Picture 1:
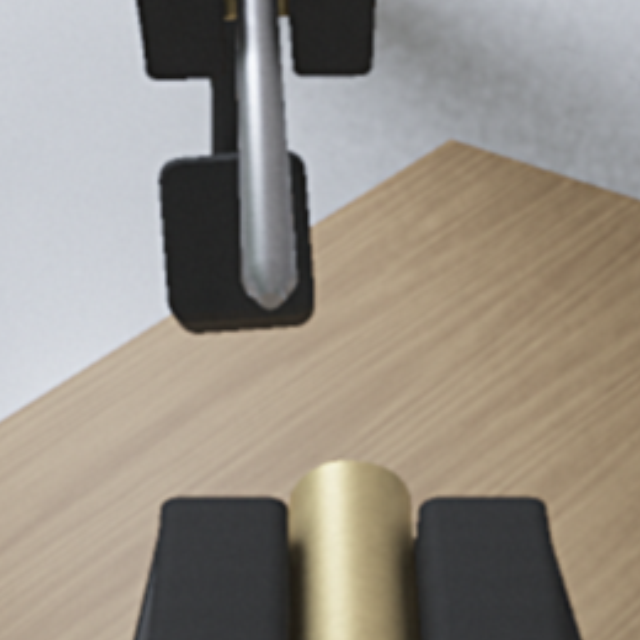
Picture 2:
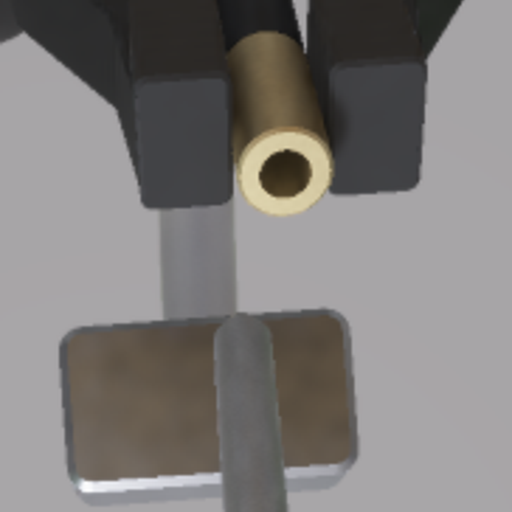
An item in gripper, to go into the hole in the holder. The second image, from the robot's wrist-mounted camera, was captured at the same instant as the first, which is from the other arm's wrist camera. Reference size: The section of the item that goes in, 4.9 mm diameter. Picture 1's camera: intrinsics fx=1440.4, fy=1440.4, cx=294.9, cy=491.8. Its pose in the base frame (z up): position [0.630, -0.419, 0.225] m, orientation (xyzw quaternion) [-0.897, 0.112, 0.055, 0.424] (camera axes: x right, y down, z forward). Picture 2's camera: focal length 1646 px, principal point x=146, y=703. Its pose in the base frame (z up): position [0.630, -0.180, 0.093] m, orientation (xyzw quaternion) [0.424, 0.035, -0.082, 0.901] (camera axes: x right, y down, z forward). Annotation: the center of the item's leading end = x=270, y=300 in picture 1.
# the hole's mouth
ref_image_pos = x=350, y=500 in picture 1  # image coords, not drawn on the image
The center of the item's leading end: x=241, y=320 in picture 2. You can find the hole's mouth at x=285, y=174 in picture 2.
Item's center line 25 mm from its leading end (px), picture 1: x=263, y=141
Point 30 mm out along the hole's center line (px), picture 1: x=341, y=261
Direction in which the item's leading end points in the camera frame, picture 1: [0.04, 0.73, -0.68]
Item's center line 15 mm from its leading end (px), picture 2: x=249, y=430
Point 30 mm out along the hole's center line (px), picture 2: x=323, y=354
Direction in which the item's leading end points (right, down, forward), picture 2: [-0.01, -0.73, 0.68]
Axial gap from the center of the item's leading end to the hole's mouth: 25.0 mm
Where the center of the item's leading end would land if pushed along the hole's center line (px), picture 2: x=218, y=174
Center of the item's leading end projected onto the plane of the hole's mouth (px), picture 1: x=266, y=505
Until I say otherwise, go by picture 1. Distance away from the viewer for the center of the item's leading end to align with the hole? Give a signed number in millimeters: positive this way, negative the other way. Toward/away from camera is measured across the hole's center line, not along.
-0.5
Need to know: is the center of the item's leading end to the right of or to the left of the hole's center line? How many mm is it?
Left, 6.4 mm
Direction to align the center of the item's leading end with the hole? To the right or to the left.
Right
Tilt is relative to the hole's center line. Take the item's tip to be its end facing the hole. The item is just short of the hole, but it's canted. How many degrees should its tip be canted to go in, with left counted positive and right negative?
+2°
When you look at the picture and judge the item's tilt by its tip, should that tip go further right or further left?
The tip should go further left.
